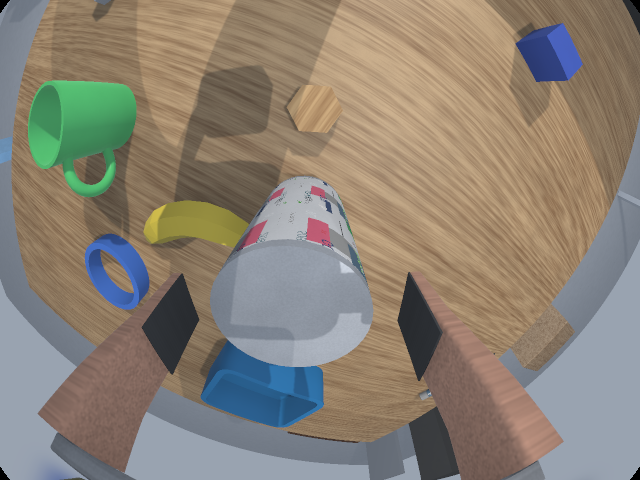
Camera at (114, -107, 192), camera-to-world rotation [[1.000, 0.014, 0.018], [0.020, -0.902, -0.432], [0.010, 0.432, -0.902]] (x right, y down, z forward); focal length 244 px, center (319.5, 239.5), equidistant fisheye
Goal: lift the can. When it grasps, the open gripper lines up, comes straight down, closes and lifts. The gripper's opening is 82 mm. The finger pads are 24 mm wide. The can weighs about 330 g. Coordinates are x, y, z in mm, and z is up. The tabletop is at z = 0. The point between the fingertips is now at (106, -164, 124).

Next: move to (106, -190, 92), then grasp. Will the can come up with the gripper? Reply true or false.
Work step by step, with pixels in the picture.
Open fingertips: (226, 299) and (376, 298)
Their height above the table: 92 mm
Way in: clear.
The fingers overlap it by 30 mm from their tips.
Width at the pads: 65 mm
Once gripped, the pads press on it about 5° from head-on.
Weight: about 330 g
Center of mass: (299, 248), 15 mm horizontally from the middle of where it's gripped
The pads can hold that.
Answer: true
